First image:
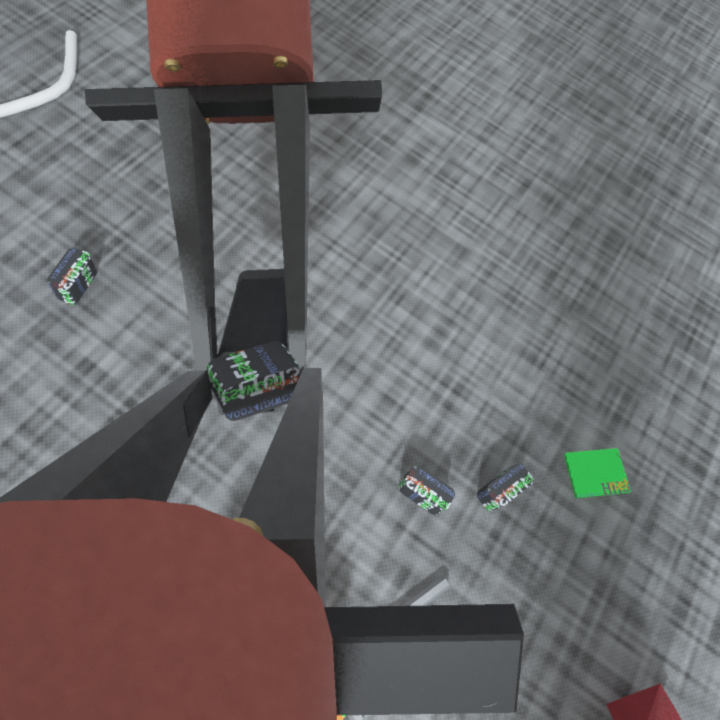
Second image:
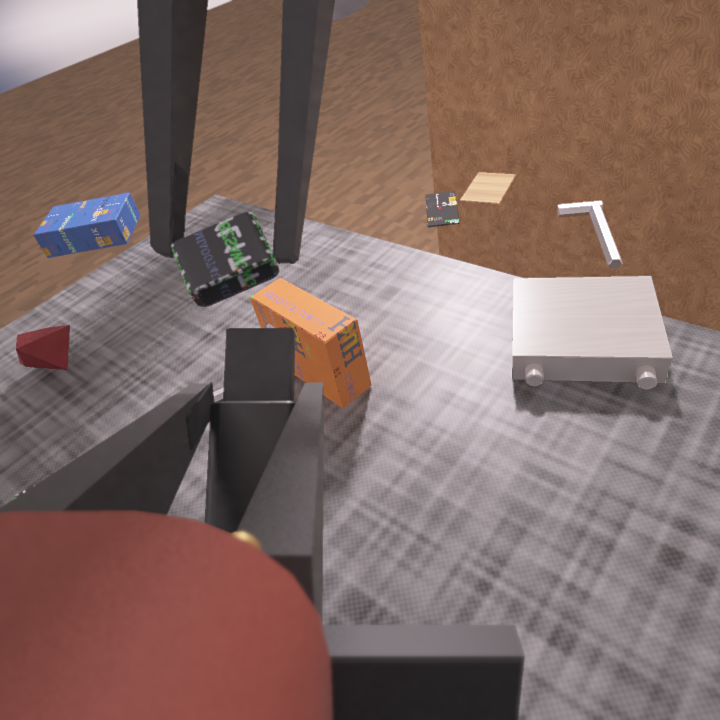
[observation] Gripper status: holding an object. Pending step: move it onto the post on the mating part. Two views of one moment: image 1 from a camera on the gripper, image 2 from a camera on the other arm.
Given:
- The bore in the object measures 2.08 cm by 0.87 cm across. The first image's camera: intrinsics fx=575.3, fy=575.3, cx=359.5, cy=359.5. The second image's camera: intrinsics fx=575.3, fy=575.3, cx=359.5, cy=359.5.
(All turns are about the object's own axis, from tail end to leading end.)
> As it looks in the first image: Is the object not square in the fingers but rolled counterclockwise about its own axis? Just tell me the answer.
No
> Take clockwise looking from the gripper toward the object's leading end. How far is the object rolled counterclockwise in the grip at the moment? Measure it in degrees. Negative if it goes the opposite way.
-2
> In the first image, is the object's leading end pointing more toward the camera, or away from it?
Away
